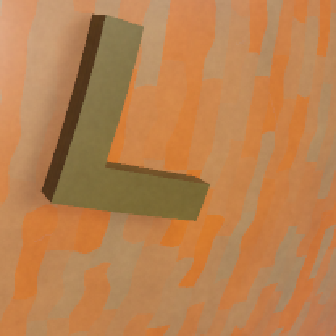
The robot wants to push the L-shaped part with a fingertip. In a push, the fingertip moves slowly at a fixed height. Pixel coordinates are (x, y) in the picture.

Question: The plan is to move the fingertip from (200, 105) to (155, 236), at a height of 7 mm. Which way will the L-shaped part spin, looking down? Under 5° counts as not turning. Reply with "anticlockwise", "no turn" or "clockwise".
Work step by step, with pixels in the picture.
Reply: In the picture, it goes mostly down.
The center of mass is at (120, 150).
The push's line passes right of the center of mass.
Pushing down, right of the center of mass, turns it clockwise.
Answer: clockwise
